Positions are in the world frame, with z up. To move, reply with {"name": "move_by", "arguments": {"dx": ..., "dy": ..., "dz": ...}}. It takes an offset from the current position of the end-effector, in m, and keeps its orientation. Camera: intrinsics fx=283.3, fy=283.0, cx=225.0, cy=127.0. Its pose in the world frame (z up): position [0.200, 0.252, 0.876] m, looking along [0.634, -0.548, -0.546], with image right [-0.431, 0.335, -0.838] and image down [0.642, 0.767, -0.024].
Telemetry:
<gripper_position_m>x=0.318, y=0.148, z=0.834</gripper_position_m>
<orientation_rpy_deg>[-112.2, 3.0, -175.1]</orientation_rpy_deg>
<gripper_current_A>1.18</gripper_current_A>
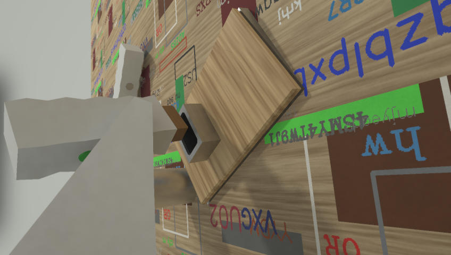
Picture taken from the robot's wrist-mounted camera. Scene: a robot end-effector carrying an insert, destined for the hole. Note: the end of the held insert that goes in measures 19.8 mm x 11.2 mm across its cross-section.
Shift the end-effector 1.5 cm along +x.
{"name": "move_by", "arguments": {"dx": 0.015, "dy": 0.000, "dz": 0.000}}
